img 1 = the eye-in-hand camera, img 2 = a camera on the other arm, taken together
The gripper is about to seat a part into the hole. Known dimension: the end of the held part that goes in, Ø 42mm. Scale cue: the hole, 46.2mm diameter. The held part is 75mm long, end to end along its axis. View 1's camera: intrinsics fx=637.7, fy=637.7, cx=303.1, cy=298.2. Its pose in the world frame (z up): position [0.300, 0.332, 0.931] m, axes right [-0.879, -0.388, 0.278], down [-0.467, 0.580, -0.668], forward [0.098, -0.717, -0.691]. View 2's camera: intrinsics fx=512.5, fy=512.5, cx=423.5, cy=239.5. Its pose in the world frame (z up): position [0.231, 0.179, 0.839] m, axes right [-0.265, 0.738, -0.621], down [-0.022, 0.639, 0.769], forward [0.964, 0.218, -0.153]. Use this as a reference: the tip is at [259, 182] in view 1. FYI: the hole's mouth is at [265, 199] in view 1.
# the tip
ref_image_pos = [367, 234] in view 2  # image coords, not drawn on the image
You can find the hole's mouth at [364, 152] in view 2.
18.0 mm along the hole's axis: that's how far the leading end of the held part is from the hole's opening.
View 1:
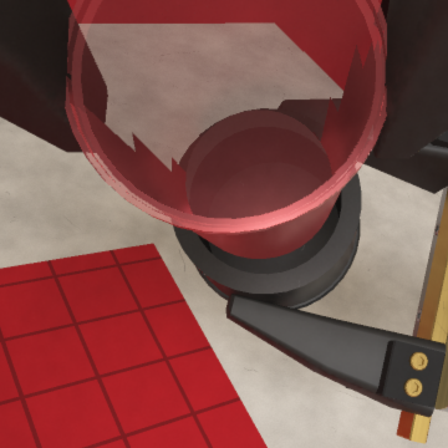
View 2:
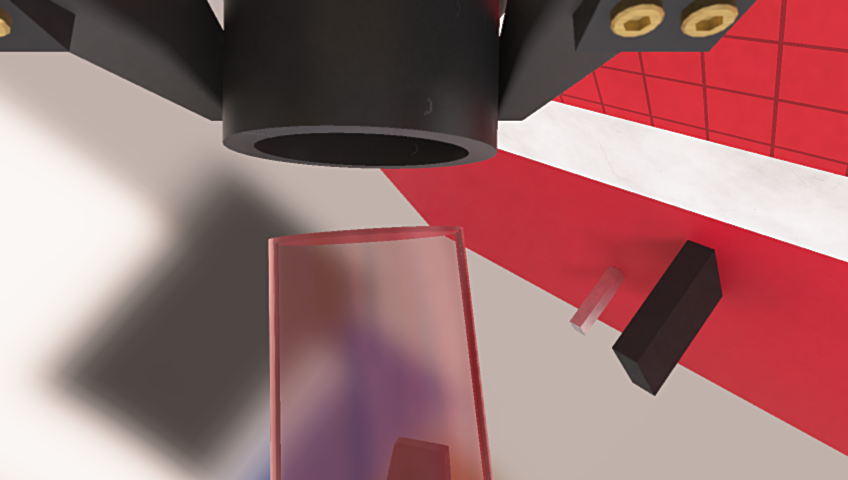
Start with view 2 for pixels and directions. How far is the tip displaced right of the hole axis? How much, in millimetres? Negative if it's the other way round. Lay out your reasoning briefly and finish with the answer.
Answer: Tip at [367, 234], hole at [364, 152]
Gap along the axis ≈ 18.0 mm
Pushed straight in, it lands at [368, 152]
Its miss has a component of 4.9 px right
Scale that way ≈ 4.58 px/mm
Offset = 4.9 / 4.58 = 1.1 mm
Final answer: +1.1
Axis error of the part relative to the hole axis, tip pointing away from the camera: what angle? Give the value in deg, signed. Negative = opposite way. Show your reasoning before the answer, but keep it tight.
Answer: If it were straight, the part would be seen about 91° from end-on
It's seen about 87° from end-on
Its tail end leans 91 - 87 = 4° closer to the camera, so its tip points farther from the camera
Final answer: +4
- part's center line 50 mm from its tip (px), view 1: [242, 121]
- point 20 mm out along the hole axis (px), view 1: [258, 176]
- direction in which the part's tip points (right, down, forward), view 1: [0.00, 0.06, 1.00]
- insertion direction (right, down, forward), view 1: [0.03, 0.15, 0.99]
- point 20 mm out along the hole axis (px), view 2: [362, 243]
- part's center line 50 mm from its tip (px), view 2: [382, 463]
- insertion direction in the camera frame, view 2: [0.02, -1.00, -0.02]
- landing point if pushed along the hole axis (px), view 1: [265, 202]
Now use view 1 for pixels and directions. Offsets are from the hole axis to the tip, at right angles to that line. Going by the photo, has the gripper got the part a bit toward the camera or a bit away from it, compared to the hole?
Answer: A bit toward the camera, 1.0 mm.
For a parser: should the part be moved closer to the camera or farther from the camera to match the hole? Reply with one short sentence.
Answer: It should be moved farther from the camera.
